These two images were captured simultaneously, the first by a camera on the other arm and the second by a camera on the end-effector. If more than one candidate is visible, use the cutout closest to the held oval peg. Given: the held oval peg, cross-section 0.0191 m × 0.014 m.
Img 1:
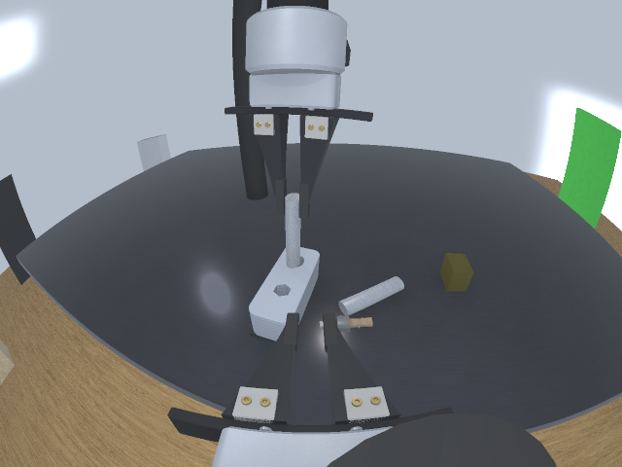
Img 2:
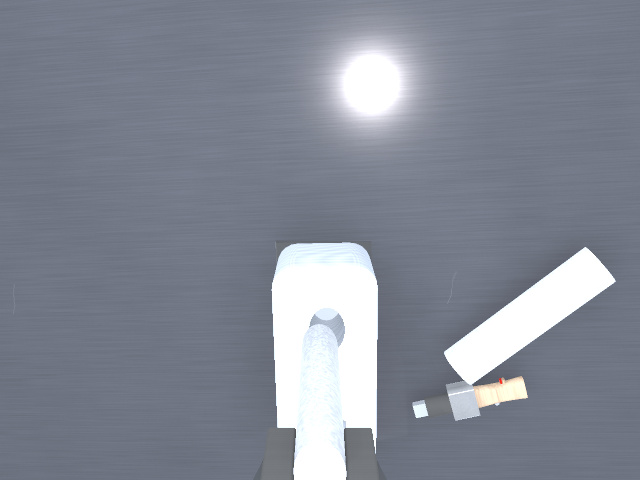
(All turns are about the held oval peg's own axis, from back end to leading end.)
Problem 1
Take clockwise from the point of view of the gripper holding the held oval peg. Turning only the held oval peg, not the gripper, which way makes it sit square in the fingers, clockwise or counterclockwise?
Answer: Clockwise
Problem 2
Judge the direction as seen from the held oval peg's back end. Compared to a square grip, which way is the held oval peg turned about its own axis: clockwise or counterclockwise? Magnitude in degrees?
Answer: Counterclockwise, 4°
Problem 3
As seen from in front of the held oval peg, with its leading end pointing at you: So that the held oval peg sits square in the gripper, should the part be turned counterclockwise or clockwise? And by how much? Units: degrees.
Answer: Counterclockwise, 4°
